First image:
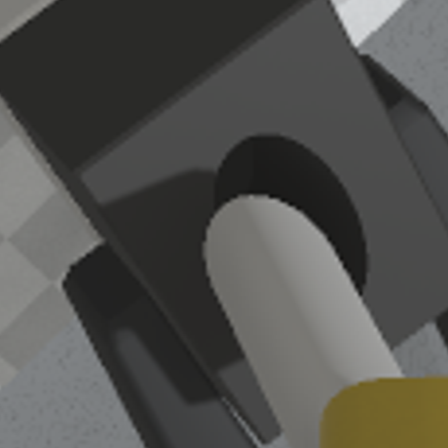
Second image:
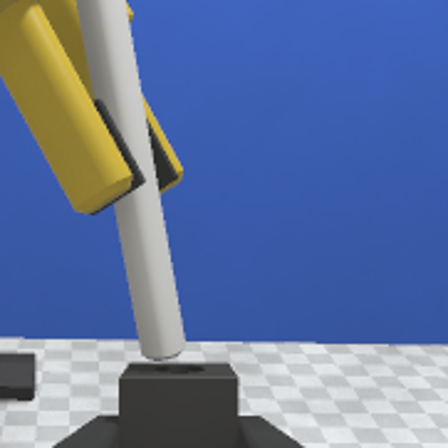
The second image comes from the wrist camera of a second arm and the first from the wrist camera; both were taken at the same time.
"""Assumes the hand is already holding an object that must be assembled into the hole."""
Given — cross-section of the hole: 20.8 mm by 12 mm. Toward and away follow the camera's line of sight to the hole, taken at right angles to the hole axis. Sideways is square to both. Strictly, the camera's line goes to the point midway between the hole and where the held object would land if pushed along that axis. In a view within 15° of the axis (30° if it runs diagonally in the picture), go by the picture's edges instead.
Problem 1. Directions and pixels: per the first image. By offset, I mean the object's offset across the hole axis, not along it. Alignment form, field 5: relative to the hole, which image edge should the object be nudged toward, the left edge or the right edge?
Right edge

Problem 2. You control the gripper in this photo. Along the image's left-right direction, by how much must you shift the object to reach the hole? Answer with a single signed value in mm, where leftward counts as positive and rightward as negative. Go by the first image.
-3 mm

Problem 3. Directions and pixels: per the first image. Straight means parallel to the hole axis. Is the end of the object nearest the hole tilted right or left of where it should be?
right

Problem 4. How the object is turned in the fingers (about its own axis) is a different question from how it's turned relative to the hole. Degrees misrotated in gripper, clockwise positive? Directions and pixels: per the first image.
-22.0°

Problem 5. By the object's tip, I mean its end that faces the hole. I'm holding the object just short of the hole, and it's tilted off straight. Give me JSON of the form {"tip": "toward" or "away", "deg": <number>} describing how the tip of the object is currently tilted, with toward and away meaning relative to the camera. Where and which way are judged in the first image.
{"tip": "toward", "deg": 4.5}
